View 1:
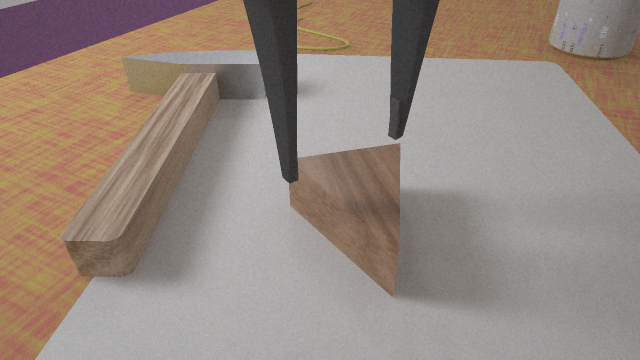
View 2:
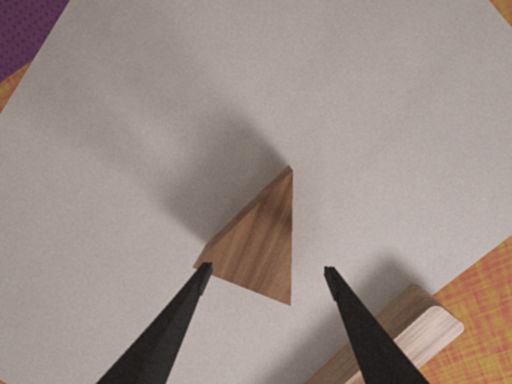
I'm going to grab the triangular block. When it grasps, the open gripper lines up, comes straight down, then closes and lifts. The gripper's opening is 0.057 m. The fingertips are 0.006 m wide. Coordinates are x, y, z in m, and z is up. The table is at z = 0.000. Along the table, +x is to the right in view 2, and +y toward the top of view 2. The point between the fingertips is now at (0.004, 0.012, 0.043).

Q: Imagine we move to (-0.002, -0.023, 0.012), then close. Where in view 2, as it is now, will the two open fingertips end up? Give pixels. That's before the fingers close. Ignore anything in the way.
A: (217, 289) and (302, 292)

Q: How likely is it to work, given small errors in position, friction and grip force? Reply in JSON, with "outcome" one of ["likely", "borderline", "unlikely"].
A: {"outcome": "unlikely"}

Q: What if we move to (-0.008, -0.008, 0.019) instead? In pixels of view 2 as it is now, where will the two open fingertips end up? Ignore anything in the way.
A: (204, 274) and (294, 278)

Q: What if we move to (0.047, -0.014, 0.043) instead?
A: (294, 313) and (404, 318)

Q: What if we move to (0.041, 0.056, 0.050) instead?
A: (288, 186) and (421, 188)
